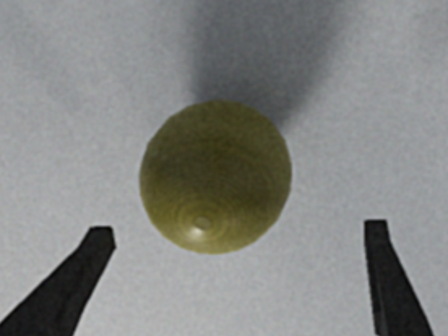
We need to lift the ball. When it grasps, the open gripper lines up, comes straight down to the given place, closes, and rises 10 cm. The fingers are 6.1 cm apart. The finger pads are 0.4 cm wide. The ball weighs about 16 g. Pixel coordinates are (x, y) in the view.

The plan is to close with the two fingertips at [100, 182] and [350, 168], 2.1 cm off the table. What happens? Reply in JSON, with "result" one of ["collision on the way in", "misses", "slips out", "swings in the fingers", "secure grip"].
{"result": "secure grip"}
